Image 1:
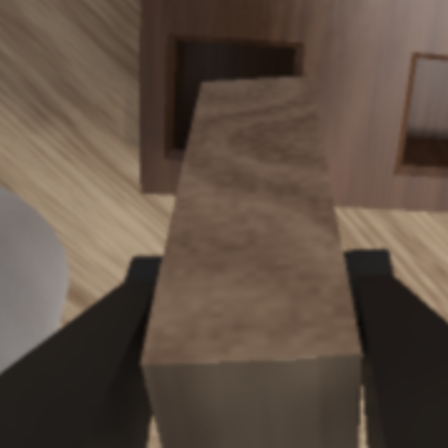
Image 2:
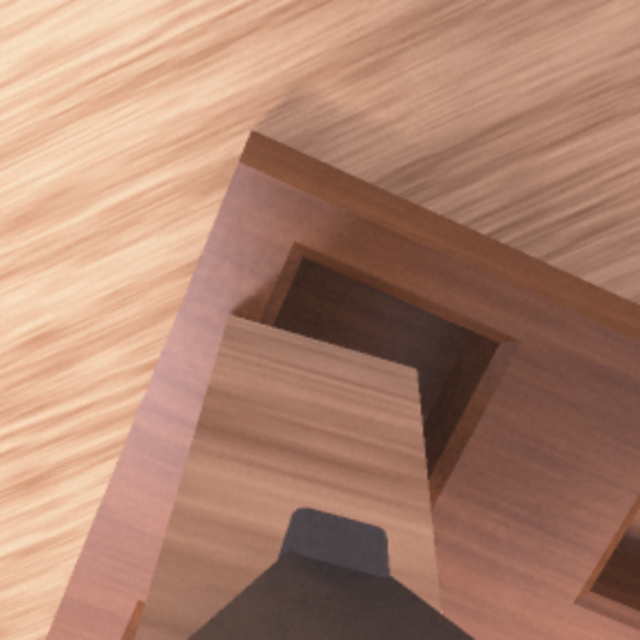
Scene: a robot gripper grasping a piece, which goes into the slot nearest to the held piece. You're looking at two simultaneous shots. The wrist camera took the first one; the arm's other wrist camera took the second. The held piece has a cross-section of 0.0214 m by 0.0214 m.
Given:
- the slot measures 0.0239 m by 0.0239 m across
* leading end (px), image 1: [259, 128]
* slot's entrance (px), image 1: [232, 103]
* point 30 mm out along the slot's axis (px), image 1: [220, 169]
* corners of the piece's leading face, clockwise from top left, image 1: [201, 82], [310, 76], [313, 173], [211, 178]
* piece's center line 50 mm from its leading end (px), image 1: [258, 268]
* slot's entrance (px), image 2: [358, 399]
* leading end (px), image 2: [296, 427]
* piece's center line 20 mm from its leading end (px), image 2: [287, 509]
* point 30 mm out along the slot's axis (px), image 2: [359, 520]
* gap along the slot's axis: 0.4 mm
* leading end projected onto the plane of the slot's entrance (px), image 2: [296, 425]
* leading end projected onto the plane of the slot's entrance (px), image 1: [259, 128]
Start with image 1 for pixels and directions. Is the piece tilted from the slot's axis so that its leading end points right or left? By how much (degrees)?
left, 1°
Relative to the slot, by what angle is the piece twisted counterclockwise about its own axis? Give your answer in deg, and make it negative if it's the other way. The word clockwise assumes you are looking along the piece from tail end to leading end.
+7
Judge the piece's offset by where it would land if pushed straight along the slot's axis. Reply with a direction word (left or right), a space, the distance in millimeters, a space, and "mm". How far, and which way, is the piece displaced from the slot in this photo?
right 6.1 mm
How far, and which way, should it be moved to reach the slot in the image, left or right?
6.1 mm left
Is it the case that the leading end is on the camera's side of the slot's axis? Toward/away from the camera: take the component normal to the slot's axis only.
no
